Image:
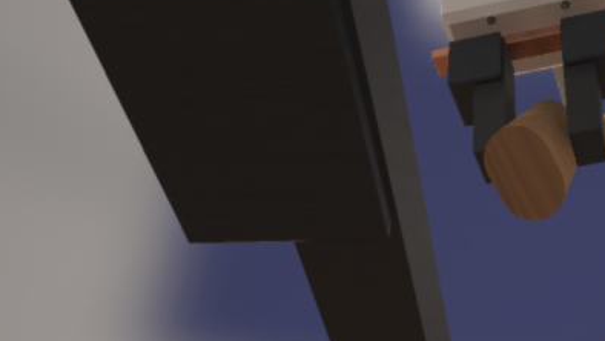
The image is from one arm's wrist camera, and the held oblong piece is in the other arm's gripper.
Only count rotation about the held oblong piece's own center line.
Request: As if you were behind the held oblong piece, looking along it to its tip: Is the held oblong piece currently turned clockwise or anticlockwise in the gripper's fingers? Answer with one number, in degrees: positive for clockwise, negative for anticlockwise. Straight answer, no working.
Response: 17.3
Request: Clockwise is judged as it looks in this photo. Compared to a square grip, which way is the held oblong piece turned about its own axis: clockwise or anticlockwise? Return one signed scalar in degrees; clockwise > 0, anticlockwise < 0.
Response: -17.3
